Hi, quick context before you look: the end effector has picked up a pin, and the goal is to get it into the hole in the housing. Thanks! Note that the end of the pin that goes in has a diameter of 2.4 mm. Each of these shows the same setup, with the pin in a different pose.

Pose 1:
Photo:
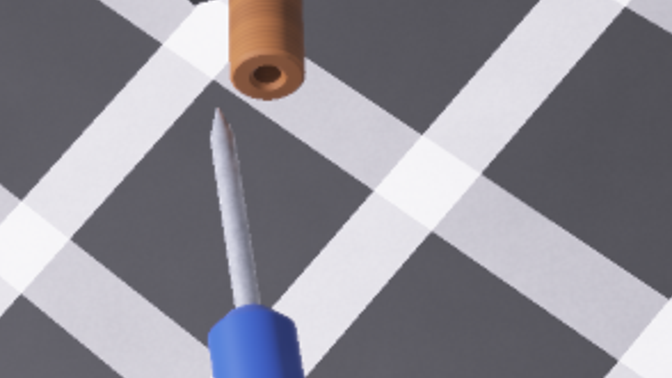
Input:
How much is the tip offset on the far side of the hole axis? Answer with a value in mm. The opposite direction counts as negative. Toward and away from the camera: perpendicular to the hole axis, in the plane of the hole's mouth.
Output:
+2

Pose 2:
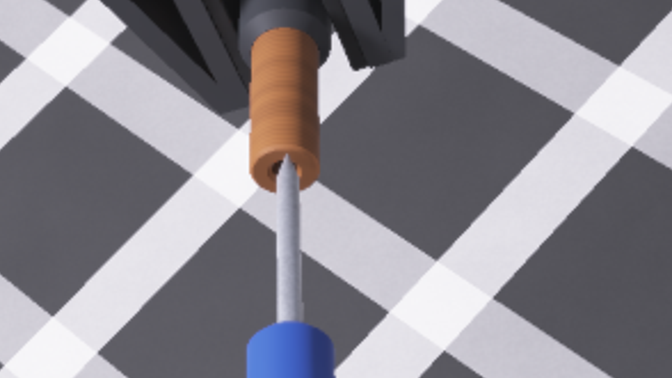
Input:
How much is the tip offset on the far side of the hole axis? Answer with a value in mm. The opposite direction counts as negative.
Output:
-3

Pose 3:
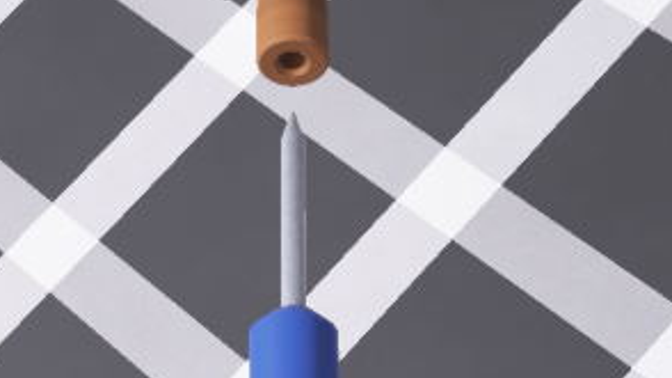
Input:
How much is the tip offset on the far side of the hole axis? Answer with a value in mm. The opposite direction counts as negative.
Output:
0

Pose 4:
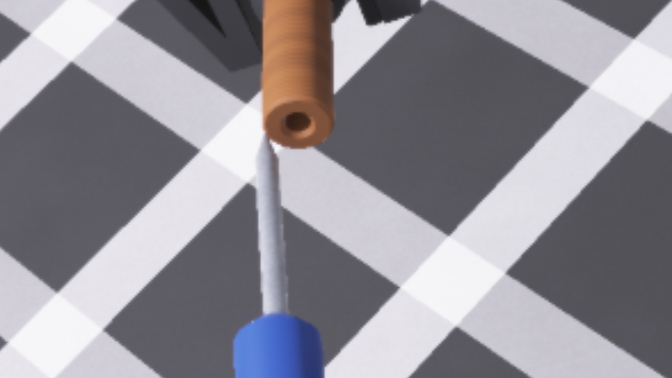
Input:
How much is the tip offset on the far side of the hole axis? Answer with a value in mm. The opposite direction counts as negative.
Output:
0
